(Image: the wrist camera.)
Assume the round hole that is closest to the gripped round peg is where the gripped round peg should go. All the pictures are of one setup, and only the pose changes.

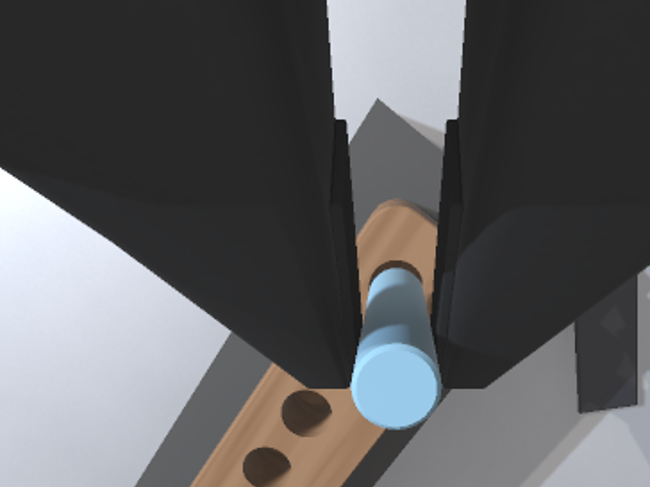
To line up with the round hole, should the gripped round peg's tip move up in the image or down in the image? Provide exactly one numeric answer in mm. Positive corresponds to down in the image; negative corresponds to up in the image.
0.3

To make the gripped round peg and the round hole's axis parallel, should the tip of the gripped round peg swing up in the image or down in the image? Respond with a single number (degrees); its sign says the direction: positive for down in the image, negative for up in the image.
0

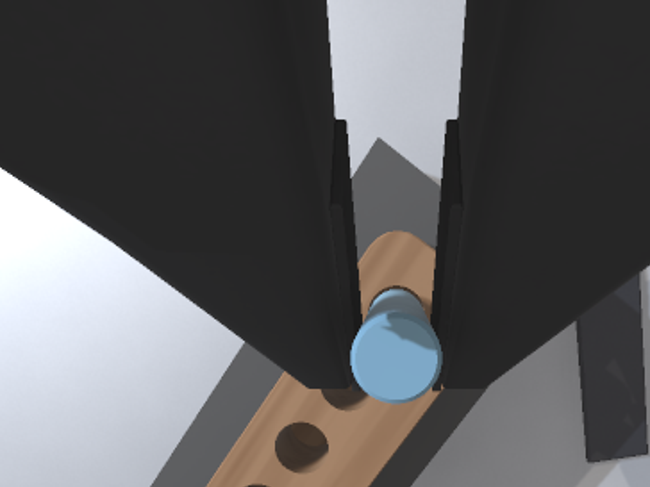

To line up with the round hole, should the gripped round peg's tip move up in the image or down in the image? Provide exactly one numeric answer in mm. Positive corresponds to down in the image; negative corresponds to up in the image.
-0.1

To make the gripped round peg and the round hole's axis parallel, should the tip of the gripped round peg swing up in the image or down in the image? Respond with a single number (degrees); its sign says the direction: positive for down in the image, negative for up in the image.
0

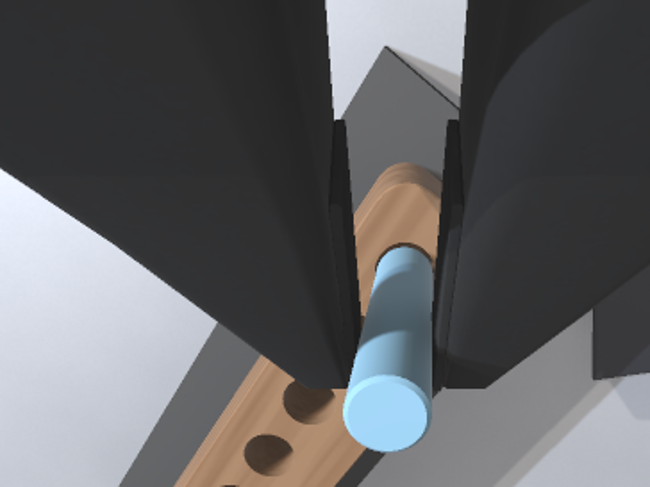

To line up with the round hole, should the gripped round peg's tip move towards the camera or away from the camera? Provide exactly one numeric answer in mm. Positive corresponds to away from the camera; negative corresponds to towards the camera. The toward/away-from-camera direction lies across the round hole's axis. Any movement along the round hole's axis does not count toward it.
-0.2

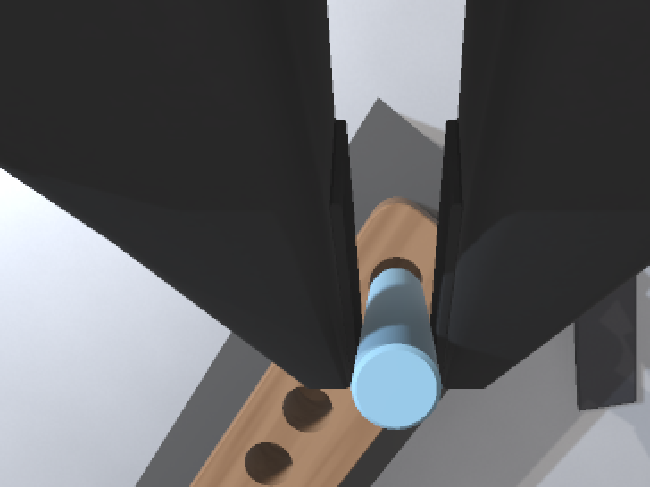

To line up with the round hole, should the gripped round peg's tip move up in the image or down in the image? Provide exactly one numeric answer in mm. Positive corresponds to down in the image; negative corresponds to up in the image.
0.0

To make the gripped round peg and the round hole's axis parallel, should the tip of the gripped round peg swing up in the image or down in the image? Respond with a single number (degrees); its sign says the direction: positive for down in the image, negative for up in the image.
0

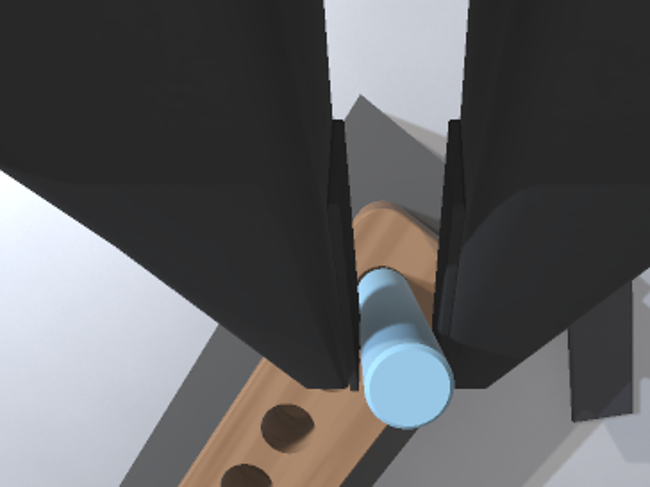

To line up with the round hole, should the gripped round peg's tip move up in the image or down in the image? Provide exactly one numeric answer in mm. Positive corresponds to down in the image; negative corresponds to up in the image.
0.1

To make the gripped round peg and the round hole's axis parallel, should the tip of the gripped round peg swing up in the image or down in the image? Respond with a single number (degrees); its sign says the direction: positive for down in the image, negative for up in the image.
0

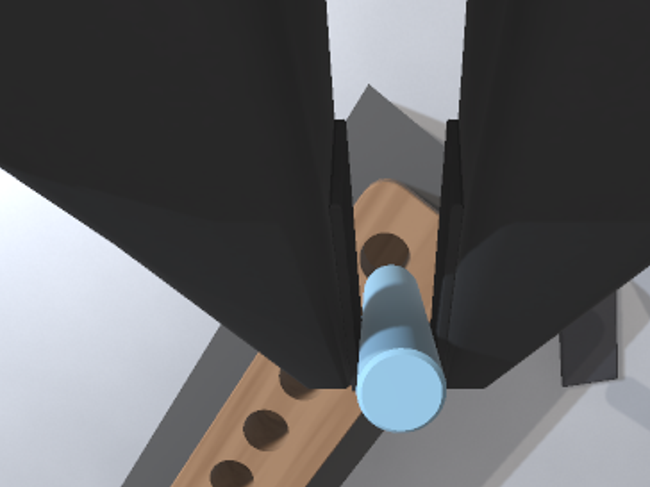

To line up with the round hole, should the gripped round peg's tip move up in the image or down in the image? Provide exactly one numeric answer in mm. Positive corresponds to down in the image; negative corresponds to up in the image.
-2.6

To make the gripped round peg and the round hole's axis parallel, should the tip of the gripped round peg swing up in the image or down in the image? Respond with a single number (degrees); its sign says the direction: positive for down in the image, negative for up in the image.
1

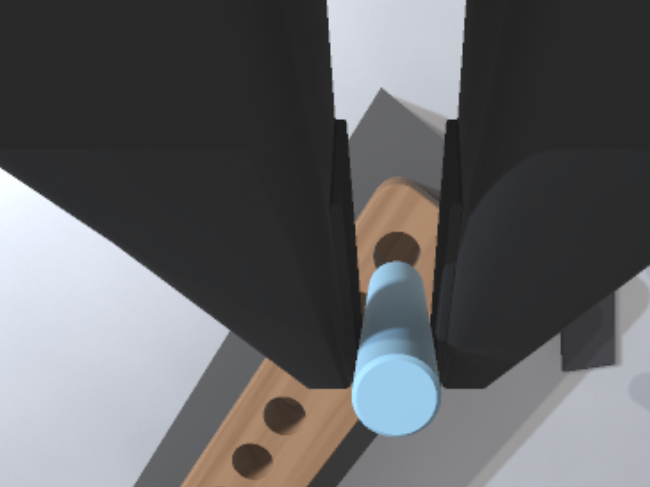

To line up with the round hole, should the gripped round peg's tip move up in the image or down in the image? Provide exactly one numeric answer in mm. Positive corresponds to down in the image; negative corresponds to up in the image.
-0.1

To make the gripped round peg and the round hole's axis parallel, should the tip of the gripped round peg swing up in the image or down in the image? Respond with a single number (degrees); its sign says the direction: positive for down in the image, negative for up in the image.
0

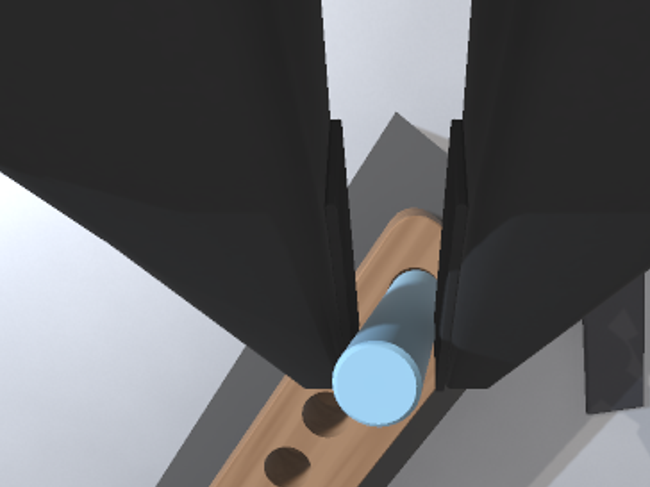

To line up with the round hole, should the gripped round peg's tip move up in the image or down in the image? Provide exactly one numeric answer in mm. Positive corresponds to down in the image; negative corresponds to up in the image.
1.9

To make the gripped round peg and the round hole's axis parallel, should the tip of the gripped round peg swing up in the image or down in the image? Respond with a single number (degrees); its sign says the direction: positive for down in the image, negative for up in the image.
-1
